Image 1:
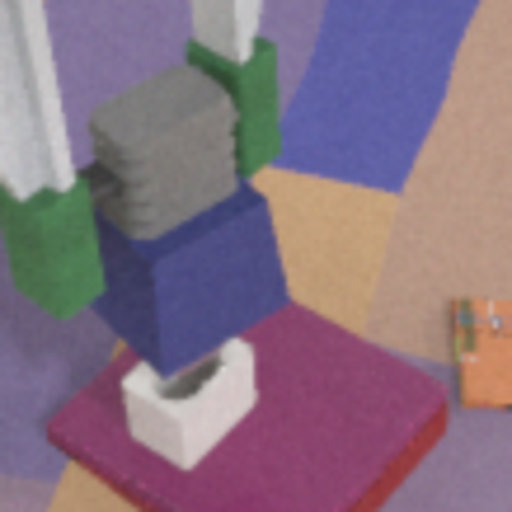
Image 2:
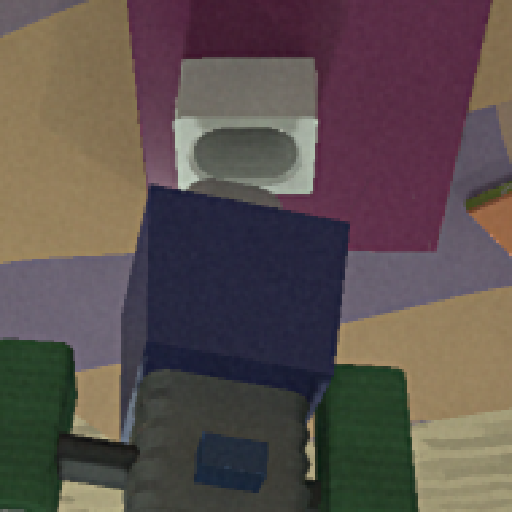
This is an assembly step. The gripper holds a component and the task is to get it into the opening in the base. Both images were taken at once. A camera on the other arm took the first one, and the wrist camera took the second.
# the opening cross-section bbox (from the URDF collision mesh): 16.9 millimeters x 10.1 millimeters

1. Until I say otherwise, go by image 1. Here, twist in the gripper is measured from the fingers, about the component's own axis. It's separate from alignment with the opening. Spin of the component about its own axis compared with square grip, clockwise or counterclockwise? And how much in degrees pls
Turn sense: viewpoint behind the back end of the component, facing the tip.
Clockwise, 9°
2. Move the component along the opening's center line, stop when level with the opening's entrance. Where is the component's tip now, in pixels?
(191, 378)
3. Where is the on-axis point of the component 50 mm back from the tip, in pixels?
(164, 152)
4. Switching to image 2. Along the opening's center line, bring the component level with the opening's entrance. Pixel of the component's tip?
(233, 170)
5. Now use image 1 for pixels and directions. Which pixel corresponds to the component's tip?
(188, 350)
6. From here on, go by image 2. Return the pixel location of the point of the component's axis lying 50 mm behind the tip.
(216, 473)
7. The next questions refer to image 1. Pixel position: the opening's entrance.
(187, 366)
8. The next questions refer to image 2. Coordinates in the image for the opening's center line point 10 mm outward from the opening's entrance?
(243, 199)
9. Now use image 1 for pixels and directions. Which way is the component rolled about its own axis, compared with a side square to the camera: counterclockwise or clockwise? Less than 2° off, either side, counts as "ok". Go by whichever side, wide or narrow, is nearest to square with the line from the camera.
Counterclockwise
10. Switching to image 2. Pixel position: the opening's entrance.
(245, 157)
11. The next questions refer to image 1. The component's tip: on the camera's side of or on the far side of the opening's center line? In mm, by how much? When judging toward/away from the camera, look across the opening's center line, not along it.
Camera's side, 3.1 mm
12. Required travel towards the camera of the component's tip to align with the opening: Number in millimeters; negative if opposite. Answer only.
-3.1
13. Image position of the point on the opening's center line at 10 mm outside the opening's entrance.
(183, 331)
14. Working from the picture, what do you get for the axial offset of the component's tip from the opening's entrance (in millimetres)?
8.3 mm
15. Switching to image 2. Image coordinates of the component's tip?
(231, 204)
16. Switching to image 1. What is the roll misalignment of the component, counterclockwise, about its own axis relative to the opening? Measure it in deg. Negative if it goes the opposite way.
-14
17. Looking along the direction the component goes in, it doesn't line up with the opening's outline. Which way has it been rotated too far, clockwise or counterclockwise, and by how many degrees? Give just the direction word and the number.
clockwise 14
